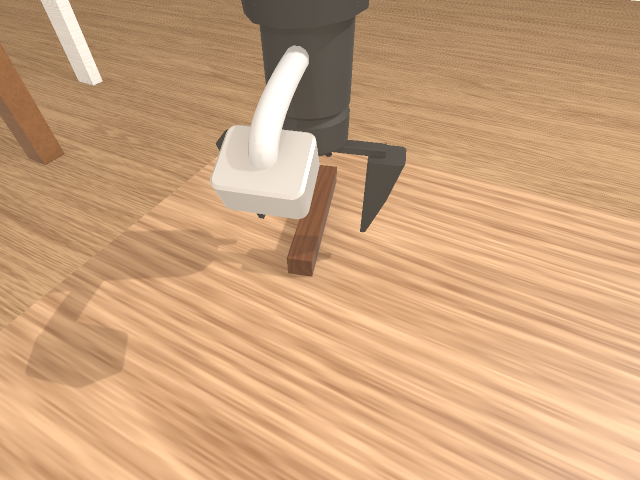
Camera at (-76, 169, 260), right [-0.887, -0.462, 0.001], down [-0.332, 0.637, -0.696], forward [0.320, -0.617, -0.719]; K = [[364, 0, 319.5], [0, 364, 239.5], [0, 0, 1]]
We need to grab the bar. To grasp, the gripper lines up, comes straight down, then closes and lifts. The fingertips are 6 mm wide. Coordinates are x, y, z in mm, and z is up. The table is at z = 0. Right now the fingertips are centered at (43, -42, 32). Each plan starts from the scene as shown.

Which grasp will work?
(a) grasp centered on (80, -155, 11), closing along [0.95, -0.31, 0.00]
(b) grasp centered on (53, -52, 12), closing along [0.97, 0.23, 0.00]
(b)

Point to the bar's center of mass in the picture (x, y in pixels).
(315, 214)

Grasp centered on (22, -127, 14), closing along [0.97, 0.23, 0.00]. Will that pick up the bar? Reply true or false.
false

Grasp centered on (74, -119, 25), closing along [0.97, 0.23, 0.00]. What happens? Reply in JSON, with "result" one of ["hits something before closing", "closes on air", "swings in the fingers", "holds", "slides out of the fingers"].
{"result": "closes on air"}
